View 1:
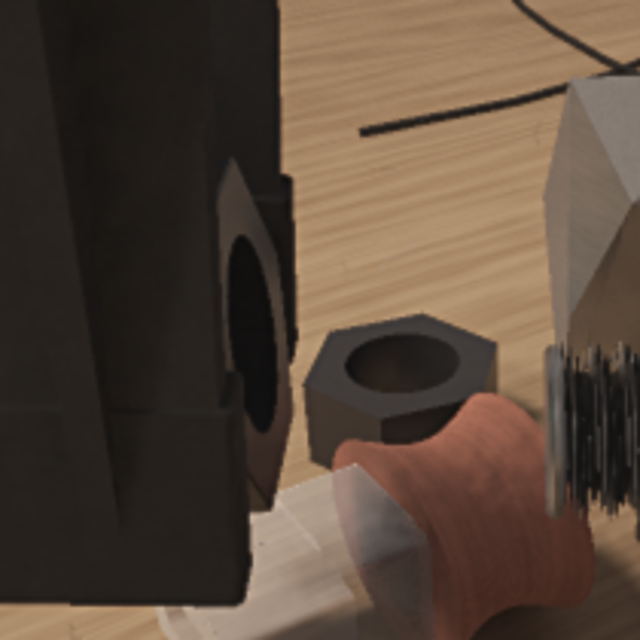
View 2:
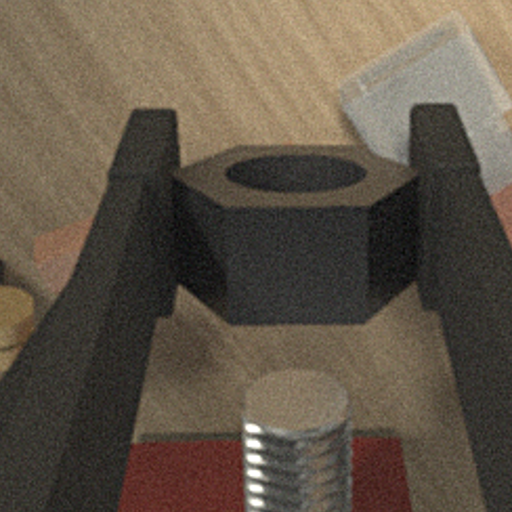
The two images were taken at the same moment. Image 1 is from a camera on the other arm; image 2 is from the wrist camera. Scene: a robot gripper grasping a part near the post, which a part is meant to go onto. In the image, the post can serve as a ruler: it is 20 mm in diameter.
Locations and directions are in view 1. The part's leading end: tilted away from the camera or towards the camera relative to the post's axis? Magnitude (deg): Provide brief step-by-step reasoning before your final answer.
If it were straight, the part would be seen about 99° from end-on
It's seen about 103° from end-on
Its back end leans 103 - 99 = 4° away from the camera, so its leading end points towards the camera
Answer: 4° towards

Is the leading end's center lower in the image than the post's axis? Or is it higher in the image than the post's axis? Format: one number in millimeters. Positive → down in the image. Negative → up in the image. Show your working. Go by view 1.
Leading end at (253, 334), post at (546, 431)
Gap along the axis ≈ 30.3 mm
Pushed straight on, it lands at (546, 329)
Its miss has a component of 102.4 px up in the image
Scale that way ≈ 9.33 px/mm
Offset = 102.4 / 9.33 = 11.0 mm
Answer: -11.0

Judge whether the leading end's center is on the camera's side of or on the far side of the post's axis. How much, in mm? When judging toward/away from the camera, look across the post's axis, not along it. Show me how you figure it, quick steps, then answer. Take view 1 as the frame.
View 1: leading end at (253, 334), post at (546, 431)
View 2: leading end at (296, 280), post at (296, 398)
Let g be the gap along the axis, d the offset away from view 1's camera, and s the offset downward in view 1
s ≈ -11.0 mm
In view 1 it looks 30.0 mm out along the axis: 1.0 g + 0.03 d = 30.0
In view 2 it looks 0.3 mm across the axis (right is positive): 0.84 d - 0.54 s = 0.3
Solving: g = 30.2 mm, d = -6.7 mm
Answer: 6.7 mm to the camera's side

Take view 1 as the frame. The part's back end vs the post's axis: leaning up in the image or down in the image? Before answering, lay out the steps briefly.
Leading end at (253, 334)
10 mm back along its center line: (157, 344)
If it were straight, that would be at (155, 335)
The difference has a component of 8.4 px down in the image
At about 9.69 px/mm, that's 8.4 / 9.69 = 0.9 mm
Its back end leans asin(0.9 / 10) = 5° that way, so its leading end points up in the image
Answer: Down
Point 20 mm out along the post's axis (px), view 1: (362, 435)
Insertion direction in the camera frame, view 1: [1.00, -0.02, 0.07]
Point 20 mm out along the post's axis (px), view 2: (294, 298)
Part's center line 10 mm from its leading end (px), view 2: (296, 217)
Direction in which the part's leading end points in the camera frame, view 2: [0.00, 0.95, 0.30]
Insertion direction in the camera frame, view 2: [0.00, 0.92, 0.40]
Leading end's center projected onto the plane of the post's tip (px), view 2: (298, 444)

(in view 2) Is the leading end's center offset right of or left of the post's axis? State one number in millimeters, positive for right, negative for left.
0.3

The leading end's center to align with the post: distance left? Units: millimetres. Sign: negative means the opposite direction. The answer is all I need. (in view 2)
0.3

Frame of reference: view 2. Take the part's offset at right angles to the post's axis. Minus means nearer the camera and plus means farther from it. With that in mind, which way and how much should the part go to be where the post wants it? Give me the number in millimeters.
+12.8 mm

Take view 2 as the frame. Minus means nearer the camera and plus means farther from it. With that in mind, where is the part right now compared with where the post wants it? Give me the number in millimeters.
-12.8 mm
